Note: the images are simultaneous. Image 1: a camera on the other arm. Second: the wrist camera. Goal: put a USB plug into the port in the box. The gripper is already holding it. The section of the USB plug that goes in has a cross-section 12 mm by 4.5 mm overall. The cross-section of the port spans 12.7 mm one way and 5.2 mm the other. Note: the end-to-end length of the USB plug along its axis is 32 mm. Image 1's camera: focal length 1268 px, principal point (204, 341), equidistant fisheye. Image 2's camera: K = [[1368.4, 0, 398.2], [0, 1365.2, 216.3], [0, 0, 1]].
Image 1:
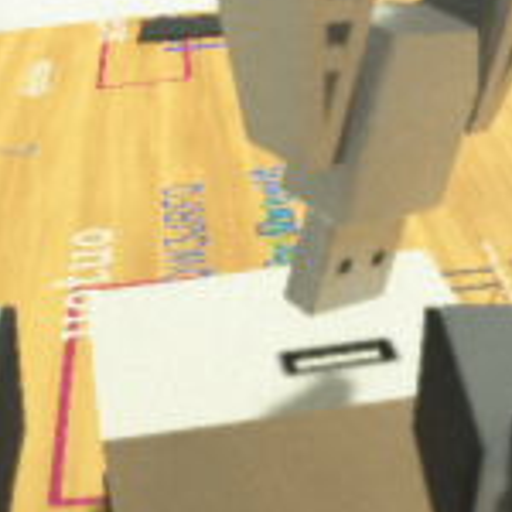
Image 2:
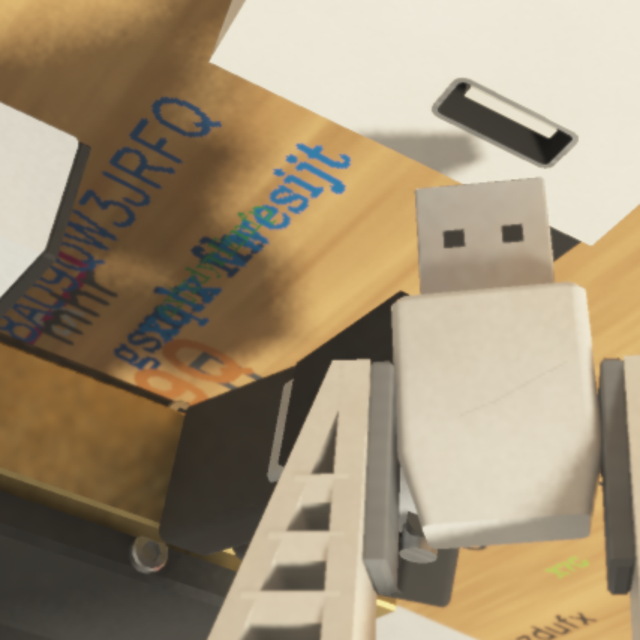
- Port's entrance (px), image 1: (338, 356)
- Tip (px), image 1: (333, 298)
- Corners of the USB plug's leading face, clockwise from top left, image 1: (280, 298), (355, 278), (384, 297), (309, 319)
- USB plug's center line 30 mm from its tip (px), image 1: (406, 38)
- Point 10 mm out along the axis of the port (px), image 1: (335, 276)
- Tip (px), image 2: (480, 193)
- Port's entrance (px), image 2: (504, 124)
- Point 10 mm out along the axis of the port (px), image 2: (491, 202)
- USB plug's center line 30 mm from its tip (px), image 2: (505, 507)
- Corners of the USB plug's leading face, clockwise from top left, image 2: (414, 187), (544, 175), (545, 198), (419, 210)
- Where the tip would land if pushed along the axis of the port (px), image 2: (491, 129)
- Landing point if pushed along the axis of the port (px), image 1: (336, 363)
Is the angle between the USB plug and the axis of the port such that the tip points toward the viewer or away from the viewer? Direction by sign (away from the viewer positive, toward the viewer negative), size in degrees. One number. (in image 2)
-10.6
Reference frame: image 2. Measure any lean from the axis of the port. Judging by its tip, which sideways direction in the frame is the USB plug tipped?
Left
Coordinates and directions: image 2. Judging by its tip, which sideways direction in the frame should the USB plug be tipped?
Right
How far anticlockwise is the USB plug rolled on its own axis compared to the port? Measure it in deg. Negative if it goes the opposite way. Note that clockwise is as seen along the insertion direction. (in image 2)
33.5
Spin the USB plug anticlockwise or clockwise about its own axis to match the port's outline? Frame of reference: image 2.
Clockwise
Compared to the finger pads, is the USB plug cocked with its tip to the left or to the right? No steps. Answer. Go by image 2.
Left
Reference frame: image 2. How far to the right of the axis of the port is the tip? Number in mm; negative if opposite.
-1
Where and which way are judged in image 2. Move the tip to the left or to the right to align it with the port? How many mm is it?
Right, 1 mm
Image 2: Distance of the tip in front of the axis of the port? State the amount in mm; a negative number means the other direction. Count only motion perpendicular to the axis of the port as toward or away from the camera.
-1
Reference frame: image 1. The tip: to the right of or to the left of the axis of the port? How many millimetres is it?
0 mm
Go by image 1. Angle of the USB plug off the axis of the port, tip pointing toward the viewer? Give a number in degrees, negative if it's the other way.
-1.2
